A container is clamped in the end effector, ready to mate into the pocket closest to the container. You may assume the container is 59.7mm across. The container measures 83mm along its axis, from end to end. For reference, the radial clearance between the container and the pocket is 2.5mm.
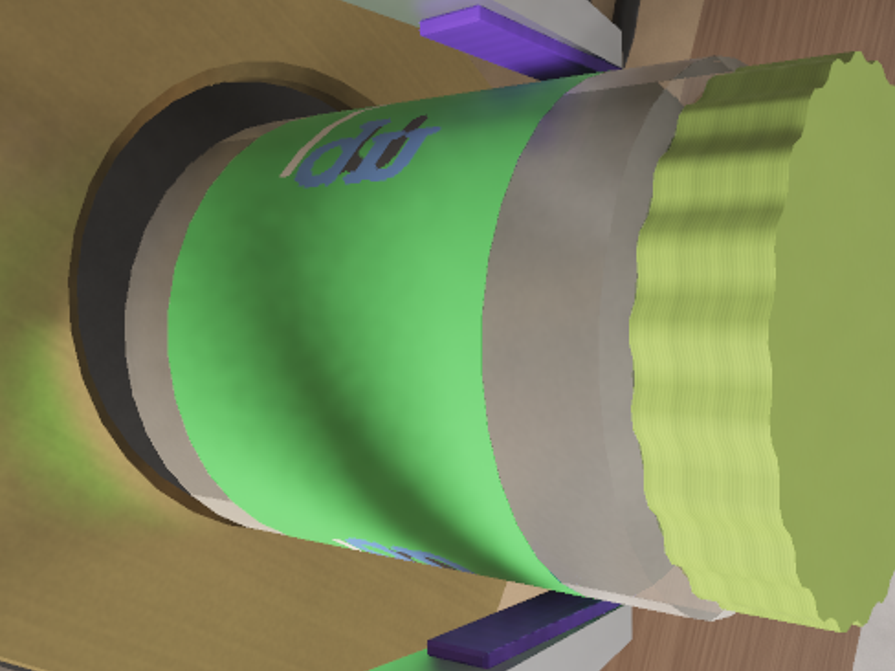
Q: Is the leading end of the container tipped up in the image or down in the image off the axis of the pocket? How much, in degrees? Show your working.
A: Leading end at (309, 326)
50 mm back along its center line: (595, 333)
If it were straight, that would be at (586, 327)
The difference has a component of 7.0 px down in the image
At about 8.42 px/mm, that's 7.0 / 8.42 = 0.8 mm
Its back end leans asin(0.8 / 50) = 1° that way, so its leading end points up in the image
Final answer: Up, 1°
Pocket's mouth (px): (305, 296)
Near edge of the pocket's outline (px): (85, 295)
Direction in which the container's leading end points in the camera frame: [-0.85, -0.01, 0.53]
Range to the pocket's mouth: 14.5 cm
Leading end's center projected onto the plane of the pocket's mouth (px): (303, 326)
